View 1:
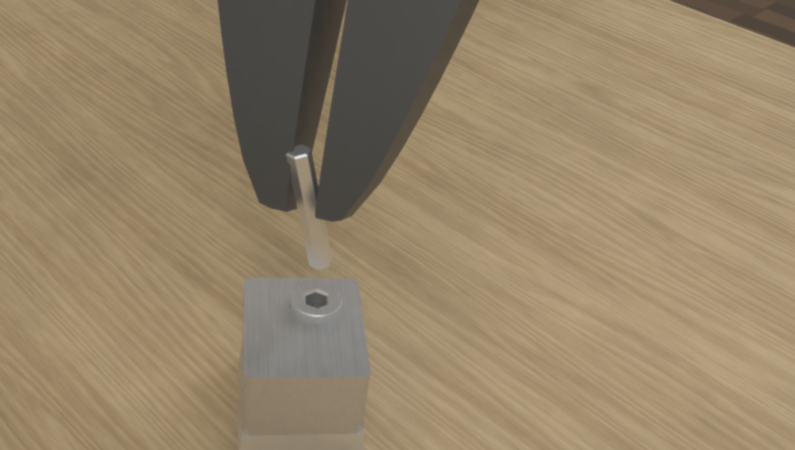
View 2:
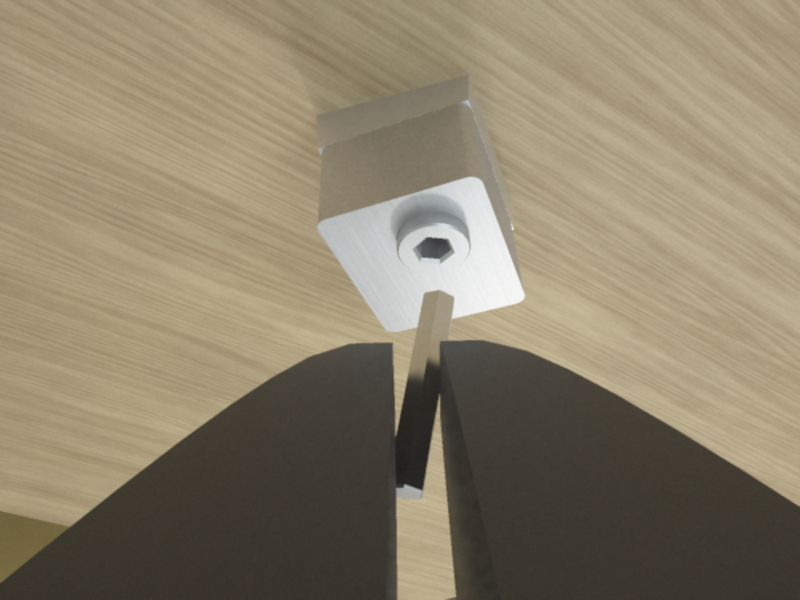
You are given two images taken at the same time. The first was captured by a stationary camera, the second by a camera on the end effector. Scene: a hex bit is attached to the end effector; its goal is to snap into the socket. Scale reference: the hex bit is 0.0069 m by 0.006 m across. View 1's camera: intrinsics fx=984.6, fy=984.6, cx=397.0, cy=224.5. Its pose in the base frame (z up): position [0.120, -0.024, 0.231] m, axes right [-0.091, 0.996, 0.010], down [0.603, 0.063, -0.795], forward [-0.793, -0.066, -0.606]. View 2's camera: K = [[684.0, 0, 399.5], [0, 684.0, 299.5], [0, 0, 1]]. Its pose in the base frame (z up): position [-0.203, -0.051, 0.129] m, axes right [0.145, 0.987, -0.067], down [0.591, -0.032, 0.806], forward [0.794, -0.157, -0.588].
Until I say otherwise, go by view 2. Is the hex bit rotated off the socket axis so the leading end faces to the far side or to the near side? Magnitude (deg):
3.1 deg to the near side
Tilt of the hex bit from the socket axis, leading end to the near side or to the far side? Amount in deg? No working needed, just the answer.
3.1 deg to the near side
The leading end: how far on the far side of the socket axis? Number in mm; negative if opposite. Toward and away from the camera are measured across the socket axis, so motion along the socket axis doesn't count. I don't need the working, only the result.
-1
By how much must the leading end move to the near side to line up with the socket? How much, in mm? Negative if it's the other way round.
-1
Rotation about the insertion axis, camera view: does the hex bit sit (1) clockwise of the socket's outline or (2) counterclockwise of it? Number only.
1
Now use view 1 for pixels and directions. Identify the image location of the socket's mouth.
x=316, y=298
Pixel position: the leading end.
x=321, y=263
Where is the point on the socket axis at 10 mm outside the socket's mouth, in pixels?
x=318, y=272
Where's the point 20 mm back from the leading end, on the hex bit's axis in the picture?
x=309, y=208
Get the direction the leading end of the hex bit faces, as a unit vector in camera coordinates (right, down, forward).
[0.11, 0.79, 0.61]
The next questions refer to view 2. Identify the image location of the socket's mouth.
x=433, y=250
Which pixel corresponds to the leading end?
x=439, y=298
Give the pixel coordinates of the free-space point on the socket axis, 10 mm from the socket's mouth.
x=437, y=288
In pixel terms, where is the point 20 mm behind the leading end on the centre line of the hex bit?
x=422, y=389
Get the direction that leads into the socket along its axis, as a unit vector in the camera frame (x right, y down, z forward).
[-0.03, -0.79, 0.62]
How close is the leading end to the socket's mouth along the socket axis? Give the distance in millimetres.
13 mm
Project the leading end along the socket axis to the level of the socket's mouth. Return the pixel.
x=435, y=248
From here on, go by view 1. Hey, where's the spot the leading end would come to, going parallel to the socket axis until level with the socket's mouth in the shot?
x=318, y=297
